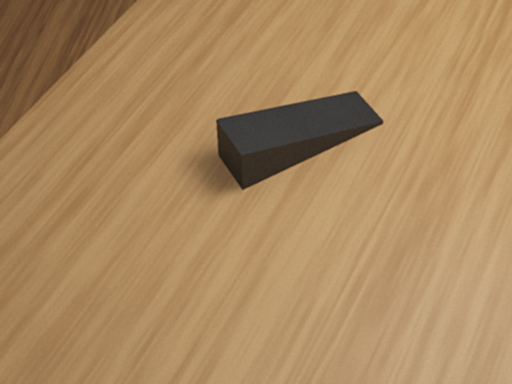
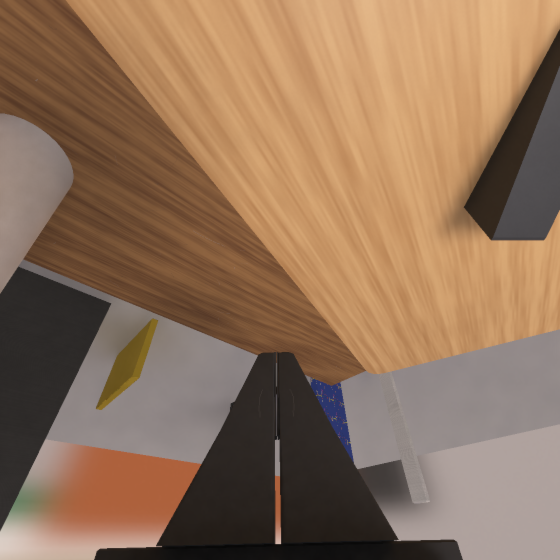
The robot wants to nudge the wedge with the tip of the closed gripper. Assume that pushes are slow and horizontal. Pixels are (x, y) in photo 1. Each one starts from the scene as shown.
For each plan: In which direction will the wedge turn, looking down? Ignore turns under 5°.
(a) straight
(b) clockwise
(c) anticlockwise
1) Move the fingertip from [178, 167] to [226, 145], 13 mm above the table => a
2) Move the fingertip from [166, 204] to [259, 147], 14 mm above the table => a
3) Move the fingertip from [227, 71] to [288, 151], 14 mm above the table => c
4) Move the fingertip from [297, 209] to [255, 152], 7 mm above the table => b
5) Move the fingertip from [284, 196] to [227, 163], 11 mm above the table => b
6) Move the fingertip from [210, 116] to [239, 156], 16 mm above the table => c
